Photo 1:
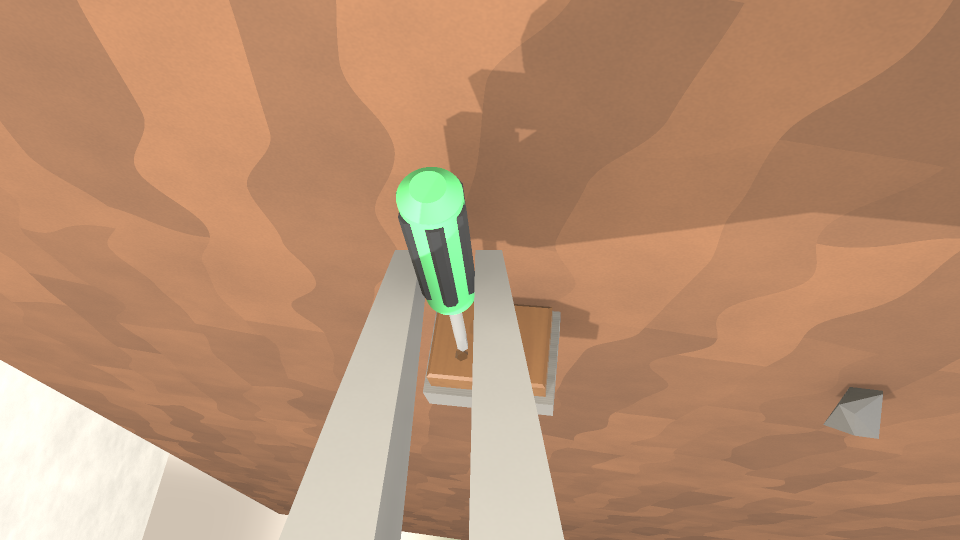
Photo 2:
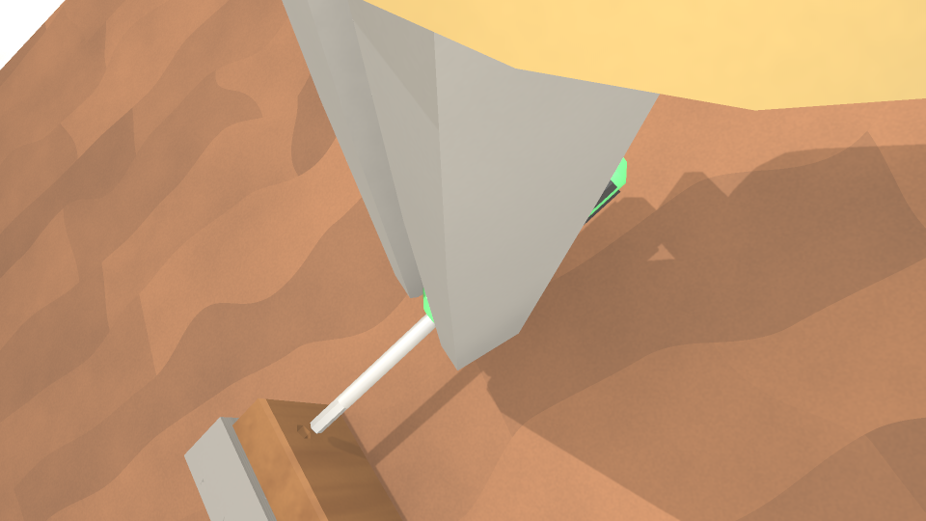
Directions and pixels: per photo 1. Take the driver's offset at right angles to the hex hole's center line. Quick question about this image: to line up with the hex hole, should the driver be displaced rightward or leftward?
It should be displaced leftward.
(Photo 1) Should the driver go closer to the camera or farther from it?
Closer
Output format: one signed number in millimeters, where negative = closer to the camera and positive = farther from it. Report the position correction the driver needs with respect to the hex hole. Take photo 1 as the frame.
-2
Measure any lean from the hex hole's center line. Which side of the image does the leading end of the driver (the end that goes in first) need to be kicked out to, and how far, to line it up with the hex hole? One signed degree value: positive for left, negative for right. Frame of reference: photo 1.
-2°
